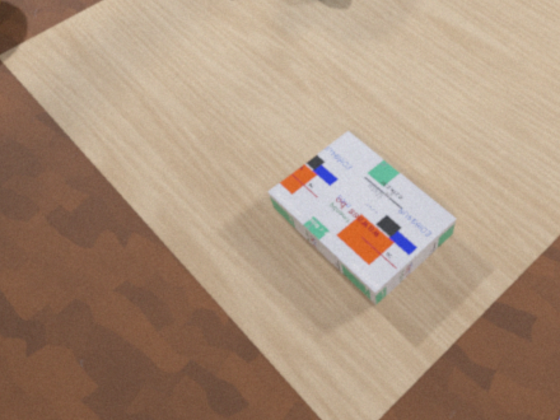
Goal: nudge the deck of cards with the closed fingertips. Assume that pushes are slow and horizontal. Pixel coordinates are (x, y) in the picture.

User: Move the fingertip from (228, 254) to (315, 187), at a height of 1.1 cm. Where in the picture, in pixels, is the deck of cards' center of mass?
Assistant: (361, 213)

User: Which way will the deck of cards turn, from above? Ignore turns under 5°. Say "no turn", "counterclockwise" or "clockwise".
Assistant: clockwise
